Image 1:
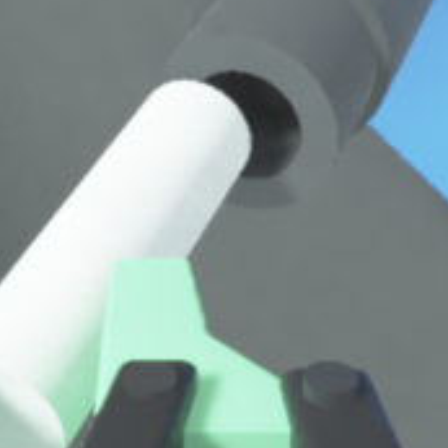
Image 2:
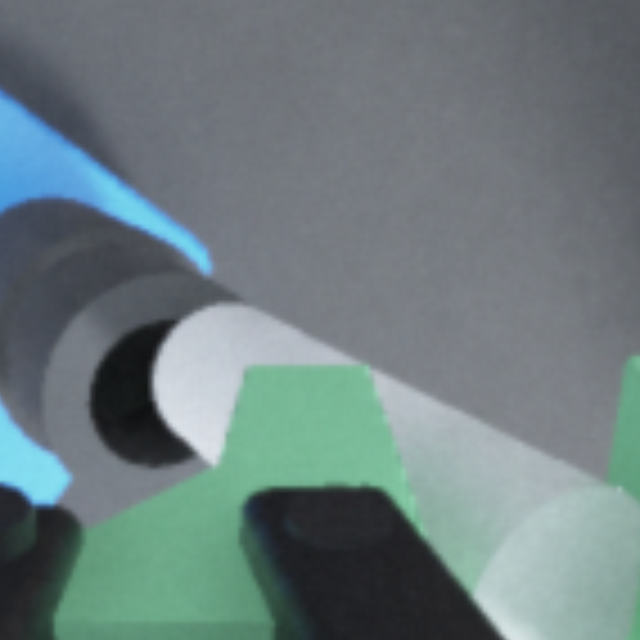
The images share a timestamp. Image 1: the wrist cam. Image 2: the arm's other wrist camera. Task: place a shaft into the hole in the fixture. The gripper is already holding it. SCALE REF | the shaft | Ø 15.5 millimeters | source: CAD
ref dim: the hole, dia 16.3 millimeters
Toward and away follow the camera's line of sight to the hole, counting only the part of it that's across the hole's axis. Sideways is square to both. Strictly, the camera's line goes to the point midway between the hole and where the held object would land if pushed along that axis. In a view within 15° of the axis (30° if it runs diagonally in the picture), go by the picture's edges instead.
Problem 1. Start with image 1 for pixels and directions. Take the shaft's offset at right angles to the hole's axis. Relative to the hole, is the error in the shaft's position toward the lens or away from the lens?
Away from the lens
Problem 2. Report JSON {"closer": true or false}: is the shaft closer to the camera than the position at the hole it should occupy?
{"closer": false}
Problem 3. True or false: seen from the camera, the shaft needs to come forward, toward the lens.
True
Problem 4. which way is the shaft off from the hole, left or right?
left
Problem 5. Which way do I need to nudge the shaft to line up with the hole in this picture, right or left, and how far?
Right, 5 mm
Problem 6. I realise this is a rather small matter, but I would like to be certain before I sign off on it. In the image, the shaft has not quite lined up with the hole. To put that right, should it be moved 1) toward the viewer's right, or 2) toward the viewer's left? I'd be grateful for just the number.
1
